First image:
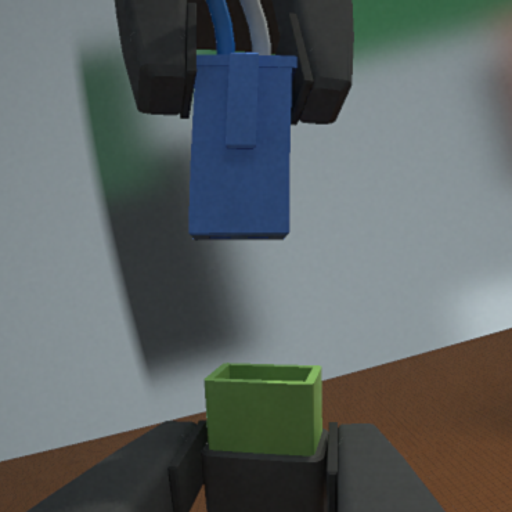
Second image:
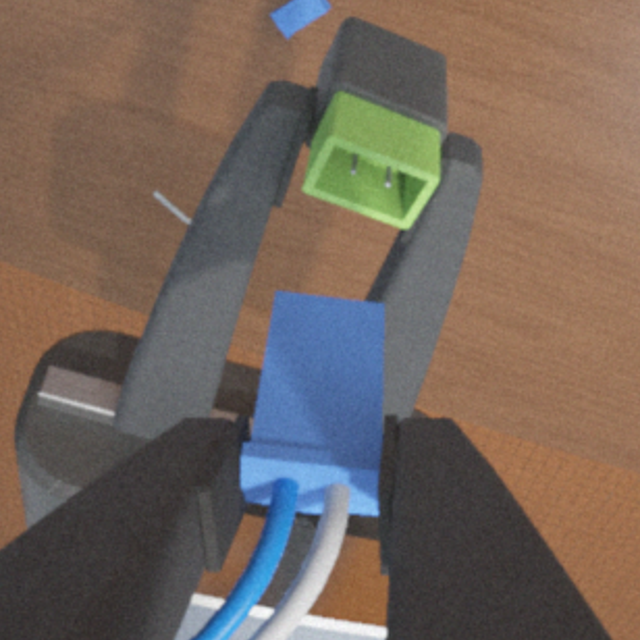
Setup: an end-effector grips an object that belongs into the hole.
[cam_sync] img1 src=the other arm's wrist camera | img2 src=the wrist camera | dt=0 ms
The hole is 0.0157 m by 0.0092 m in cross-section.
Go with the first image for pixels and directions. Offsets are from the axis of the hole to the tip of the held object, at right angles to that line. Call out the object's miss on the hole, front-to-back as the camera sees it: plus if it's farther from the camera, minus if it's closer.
-6.0 mm
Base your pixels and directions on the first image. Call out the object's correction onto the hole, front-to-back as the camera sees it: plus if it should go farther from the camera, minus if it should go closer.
+6.0 mm
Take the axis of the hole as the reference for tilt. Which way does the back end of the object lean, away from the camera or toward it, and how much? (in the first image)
Away from the camera, 6.4 degrees.
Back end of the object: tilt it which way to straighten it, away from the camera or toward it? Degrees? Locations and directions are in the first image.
Toward the camera, 6.4°
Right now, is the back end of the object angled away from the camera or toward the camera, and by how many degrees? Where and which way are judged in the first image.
Away from the camera, 6.4 degrees
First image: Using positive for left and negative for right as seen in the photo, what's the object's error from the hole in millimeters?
+3.7 mm
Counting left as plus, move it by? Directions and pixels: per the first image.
-3.7 mm
